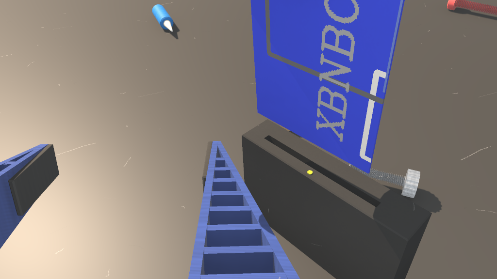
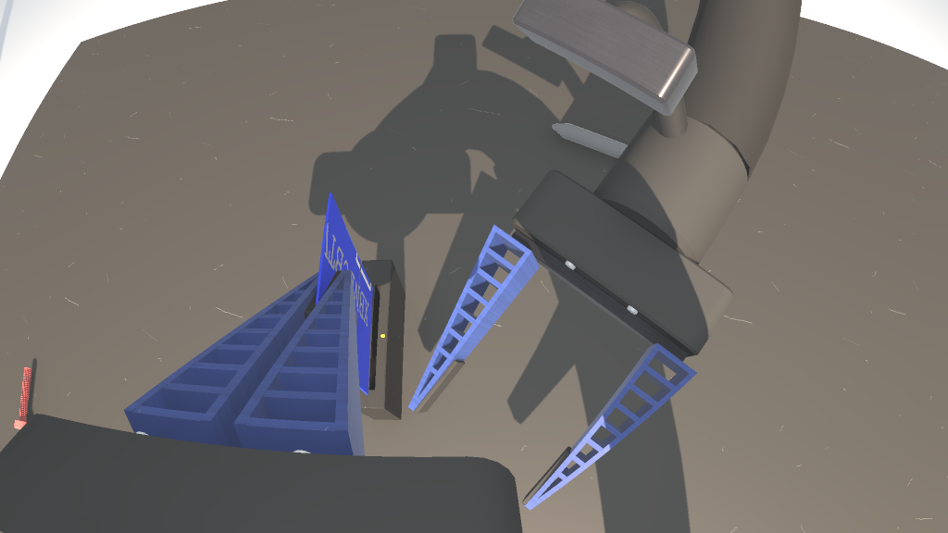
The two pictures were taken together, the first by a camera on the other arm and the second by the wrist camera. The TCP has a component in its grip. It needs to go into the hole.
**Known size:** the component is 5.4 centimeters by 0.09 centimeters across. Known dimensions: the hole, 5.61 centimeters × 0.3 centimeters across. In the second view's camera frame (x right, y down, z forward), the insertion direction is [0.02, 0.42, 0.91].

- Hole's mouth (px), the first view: (316, 167)
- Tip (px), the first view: (308, 139)
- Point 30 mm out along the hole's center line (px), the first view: (323, 105)
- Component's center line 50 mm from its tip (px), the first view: (314, 17)
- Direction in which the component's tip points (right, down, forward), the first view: [0.06, 0.75, 0.66]
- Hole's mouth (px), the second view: (374, 335)
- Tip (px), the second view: (369, 339)
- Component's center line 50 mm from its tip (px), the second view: (345, 303)
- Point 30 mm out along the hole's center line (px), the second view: (360, 316)
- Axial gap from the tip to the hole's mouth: 11 mm
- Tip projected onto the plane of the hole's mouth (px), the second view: (374, 345)
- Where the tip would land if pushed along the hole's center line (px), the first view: (306, 161)
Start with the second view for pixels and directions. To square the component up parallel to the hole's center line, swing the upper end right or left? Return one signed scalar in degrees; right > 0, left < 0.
-2
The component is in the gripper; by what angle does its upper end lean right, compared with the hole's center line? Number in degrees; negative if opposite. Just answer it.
2
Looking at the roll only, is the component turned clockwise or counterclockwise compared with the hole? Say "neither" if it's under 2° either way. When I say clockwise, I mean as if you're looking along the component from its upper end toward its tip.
neither
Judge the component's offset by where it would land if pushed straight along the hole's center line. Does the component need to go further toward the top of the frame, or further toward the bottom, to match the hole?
Further toward the top
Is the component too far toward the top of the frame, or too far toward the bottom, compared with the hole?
Too far toward the bottom
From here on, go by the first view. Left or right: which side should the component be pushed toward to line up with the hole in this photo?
right
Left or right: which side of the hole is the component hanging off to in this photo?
left
